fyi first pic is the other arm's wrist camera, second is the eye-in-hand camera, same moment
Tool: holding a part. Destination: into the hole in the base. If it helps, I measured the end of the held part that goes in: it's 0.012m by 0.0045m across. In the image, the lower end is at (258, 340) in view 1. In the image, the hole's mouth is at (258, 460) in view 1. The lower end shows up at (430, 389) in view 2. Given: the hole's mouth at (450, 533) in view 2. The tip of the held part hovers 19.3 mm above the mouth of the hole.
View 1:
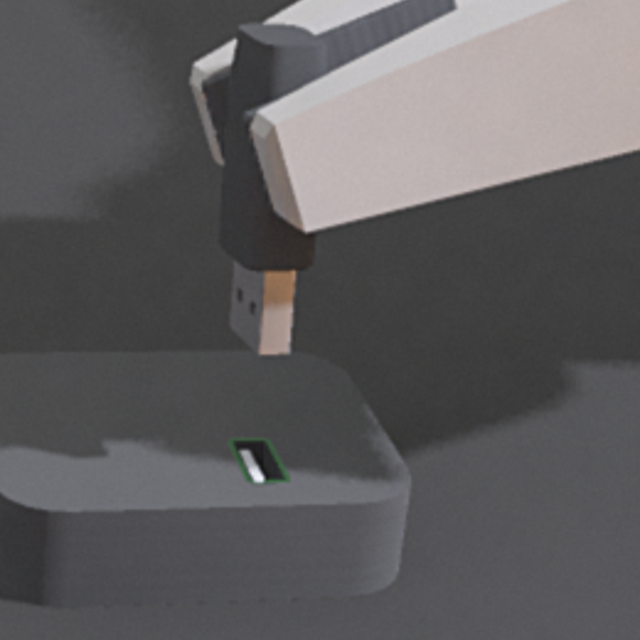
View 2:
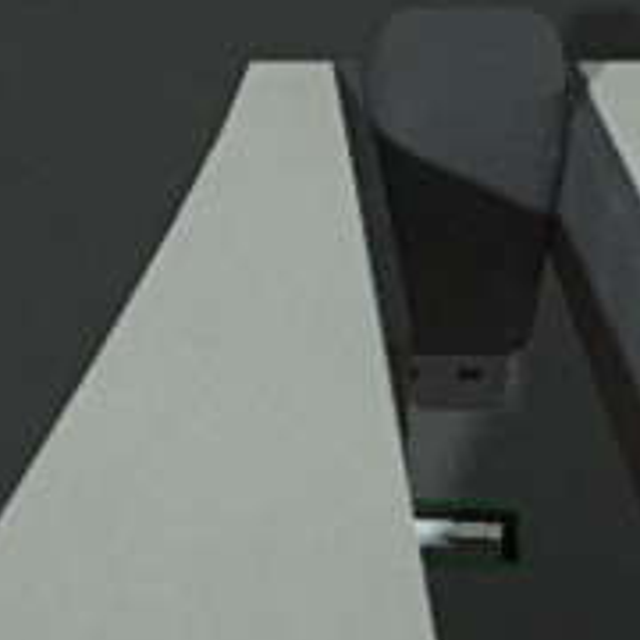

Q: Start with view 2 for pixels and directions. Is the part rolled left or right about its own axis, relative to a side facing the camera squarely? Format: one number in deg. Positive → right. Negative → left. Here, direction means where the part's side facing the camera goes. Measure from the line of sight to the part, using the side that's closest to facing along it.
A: 12

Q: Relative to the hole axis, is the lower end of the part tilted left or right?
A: Left

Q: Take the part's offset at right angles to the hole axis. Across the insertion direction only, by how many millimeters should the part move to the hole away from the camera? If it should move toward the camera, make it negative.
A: -2.3 mm

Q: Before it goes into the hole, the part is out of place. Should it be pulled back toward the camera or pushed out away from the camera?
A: Pulled back

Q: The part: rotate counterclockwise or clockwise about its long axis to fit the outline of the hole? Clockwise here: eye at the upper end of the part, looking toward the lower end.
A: Clockwise
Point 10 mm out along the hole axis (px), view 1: (265, 396)
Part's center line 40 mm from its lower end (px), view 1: (281, 46)
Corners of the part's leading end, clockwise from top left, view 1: (228, 326), (259, 325), (289, 354), (258, 356)
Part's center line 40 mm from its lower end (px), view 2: (471, 67)
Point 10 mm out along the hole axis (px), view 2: (451, 474)
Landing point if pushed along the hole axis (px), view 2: (430, 508)
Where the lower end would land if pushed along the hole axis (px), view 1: (245, 466)
